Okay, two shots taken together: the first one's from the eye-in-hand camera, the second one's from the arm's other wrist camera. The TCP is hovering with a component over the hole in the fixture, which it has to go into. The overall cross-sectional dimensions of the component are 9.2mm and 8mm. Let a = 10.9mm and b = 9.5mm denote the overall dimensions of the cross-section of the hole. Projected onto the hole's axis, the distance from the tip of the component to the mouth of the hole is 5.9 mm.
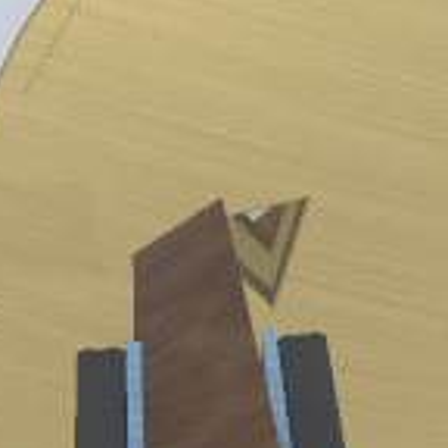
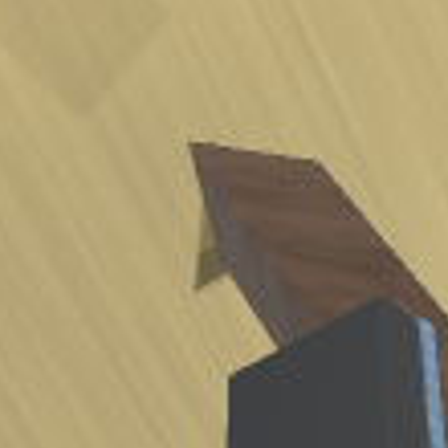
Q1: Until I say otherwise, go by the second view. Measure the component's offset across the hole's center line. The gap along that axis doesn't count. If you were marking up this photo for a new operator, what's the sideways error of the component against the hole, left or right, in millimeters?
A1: Left, 2.0 mm

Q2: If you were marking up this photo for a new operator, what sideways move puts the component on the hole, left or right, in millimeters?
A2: Right, 2.0 mm

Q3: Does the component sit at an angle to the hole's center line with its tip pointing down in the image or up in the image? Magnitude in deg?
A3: Up, 5 deg

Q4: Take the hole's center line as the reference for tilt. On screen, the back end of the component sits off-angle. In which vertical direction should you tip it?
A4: Up

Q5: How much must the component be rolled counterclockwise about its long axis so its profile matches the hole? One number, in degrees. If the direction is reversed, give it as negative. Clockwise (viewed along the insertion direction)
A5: -20

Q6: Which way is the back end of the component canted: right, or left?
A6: It's canted right.

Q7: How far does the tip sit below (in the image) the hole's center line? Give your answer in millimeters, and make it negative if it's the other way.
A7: -5.0

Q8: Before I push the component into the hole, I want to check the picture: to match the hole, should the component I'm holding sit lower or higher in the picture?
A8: lower
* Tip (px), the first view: (194, 249)
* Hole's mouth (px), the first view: (255, 245)
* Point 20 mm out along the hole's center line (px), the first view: (255, 328)
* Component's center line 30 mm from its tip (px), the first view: (218, 408)
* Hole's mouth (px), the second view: (248, 219)
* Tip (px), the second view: (242, 187)
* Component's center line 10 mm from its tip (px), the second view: (295, 262)
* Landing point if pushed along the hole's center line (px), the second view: (218, 155)
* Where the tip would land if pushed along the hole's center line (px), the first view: (197, 228)

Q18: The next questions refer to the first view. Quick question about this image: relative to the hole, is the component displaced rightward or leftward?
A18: It's displaced leftward.
